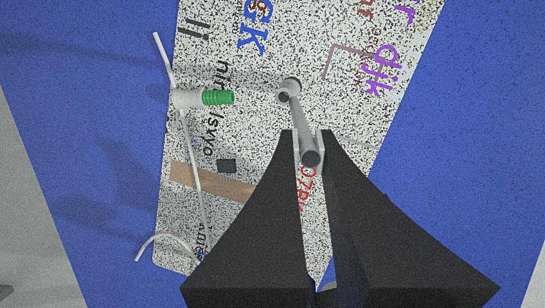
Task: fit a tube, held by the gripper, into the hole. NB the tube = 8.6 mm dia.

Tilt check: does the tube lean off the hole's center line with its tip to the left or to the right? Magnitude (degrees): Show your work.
Tip at [293, 101]
50 mm back along its center line: [297, 115]
If it were straight, that would be at [284, 116]
The difference has a component of 13.0 px to the right
At about 1.52 px/mm, that's 13.0 / 1.52 = 8.6 mm
Its back end leans asin(8.6 / 50) = 10° that way, so its tip points to the left
Answer: left, 10°
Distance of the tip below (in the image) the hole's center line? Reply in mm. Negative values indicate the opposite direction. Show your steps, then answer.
Tip at [293, 101], hole at [283, 96]
Gap along the axis ≈ 4.0 mm
Pushed straight in, it lands at [294, 100]
Its miss has a component of 3.1 px toward the bottom of the picture
Scale that way ≈ 1.2 px/mm
Offset = 3.1 / 1.2 = 2.6 mm
Answer: 2.6
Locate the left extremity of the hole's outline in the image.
[278, 96]
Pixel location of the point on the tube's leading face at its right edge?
[298, 101]
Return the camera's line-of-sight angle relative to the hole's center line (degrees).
13°
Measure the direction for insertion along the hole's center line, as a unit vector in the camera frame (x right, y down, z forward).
[0.17, -0.36, 0.92]
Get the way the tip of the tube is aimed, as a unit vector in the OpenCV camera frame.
[0.00, -0.36, 0.93]
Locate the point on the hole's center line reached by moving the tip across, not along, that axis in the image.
[282, 97]
